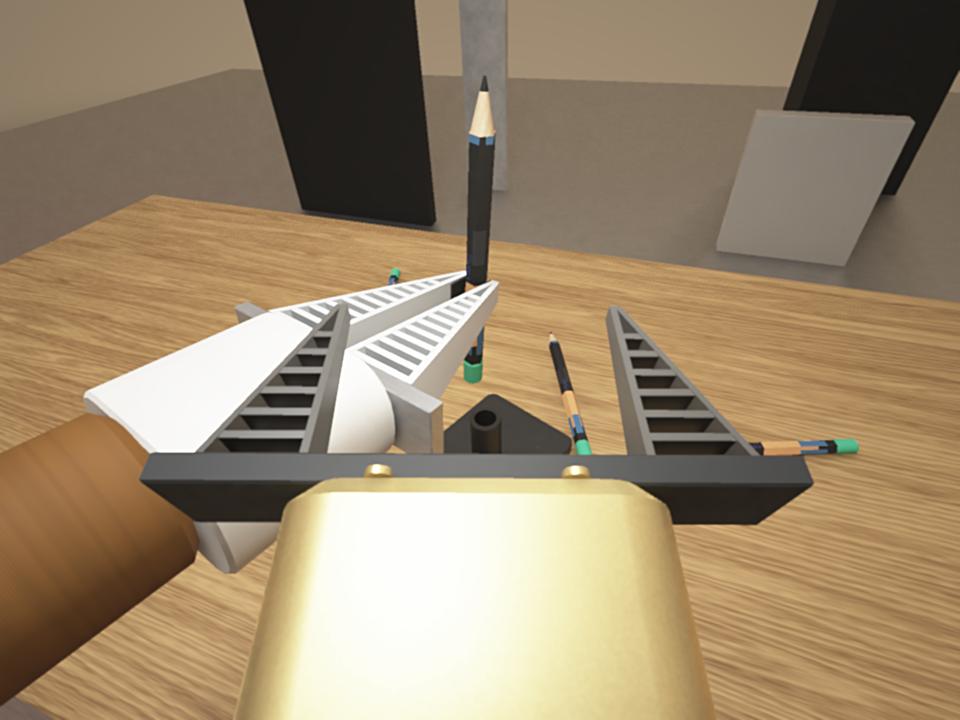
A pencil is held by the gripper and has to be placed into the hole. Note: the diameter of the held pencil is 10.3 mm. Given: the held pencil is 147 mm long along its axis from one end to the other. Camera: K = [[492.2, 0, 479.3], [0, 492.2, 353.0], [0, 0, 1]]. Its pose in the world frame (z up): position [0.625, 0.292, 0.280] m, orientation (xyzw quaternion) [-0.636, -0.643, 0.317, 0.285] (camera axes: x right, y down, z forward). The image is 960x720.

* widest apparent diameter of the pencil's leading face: 15 px
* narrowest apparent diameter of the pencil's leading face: 11 px
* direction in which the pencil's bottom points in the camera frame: [-0.04, 0.72, 0.69]
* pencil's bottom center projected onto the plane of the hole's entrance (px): (475, 420)

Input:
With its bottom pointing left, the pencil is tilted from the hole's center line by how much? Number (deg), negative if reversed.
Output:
4

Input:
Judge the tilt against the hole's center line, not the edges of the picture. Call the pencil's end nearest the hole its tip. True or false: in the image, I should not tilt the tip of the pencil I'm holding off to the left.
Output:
True
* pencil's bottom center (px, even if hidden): (472, 378)

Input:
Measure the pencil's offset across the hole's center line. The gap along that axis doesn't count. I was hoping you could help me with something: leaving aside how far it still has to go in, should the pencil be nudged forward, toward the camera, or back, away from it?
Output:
back

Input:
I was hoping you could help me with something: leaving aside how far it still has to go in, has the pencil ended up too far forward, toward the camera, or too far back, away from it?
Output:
forward

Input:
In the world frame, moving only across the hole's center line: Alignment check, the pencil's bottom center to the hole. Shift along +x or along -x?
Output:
-x
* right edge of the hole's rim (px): (496, 417)
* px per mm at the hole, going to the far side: 1.3
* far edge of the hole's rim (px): (484, 410)

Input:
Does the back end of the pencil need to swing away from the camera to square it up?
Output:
Yes

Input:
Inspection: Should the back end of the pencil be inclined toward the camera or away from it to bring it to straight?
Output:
The back end should be inclined 4° away from the camera.

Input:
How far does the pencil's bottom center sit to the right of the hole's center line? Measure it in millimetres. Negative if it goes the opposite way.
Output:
-5.8

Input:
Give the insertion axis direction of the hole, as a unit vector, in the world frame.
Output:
[0.00, 0.00, -1.00]

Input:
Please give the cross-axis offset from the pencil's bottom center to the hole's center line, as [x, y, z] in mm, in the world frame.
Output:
[-2.0, 5.7, 0.0]
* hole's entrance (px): (485, 418)
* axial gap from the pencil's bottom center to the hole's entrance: 33.7 mm
